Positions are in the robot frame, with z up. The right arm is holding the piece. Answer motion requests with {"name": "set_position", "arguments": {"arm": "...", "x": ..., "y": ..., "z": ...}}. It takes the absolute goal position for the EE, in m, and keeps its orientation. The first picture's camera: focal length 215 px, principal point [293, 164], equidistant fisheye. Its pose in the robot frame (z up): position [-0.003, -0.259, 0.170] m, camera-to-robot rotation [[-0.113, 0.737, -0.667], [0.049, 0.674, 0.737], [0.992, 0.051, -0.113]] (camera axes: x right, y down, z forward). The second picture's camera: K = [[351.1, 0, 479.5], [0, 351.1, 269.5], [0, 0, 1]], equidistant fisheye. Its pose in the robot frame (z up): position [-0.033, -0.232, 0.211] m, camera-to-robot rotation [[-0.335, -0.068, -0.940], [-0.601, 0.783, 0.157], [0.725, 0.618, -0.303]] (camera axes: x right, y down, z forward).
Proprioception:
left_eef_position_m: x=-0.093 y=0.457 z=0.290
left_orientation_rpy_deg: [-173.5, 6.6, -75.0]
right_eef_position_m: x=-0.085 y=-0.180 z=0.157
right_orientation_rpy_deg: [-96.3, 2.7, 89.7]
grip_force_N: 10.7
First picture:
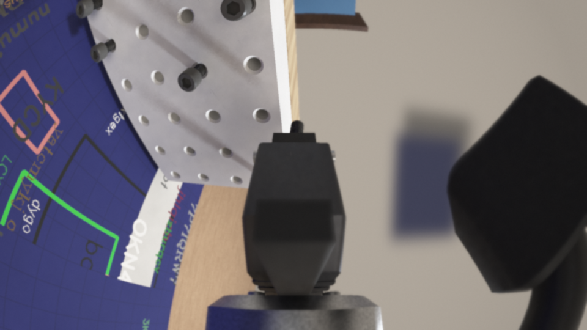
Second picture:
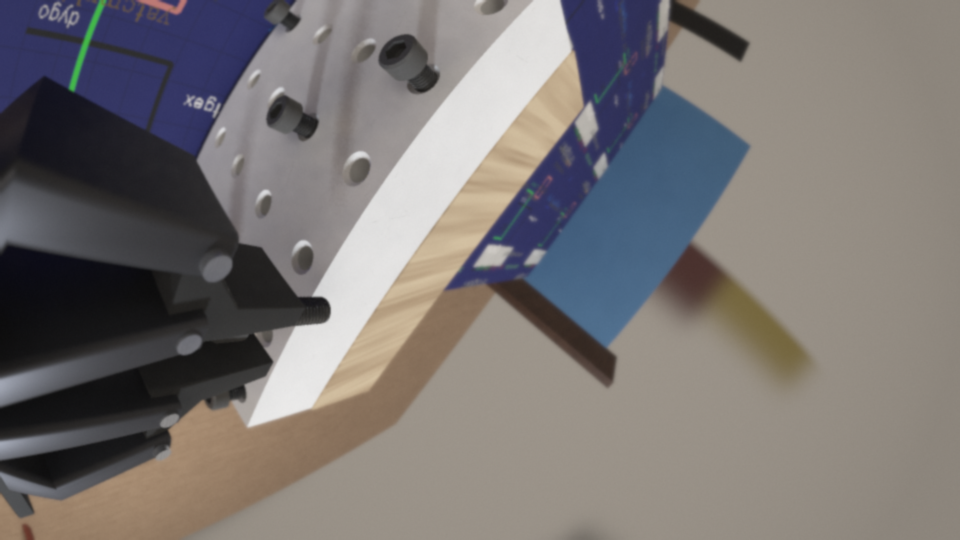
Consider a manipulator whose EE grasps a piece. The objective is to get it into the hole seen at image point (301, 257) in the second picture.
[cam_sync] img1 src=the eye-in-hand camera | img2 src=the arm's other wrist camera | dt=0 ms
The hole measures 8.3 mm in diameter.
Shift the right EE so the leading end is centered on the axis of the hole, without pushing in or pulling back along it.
{"name": "set_position", "arguments": {"arm": "right", "x": -0.085, "y": -0.182, "z": 0.134}}

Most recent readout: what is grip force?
10.7 N

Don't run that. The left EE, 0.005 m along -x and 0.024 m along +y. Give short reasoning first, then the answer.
Now at x=-0.093 y=0.457 z=0.290
Move by x=-0.005 y=0.024 z=0.000
x: -0.093 - 0.005 = -0.098
y: 0.457 + 0.024 = 0.481
z: 0.290 + 0.000 = 0.290
=> {"name": "set_position", "arguments": {"arm": "left", "x": -0.098, "y": 0.481, "z": 0.290}}
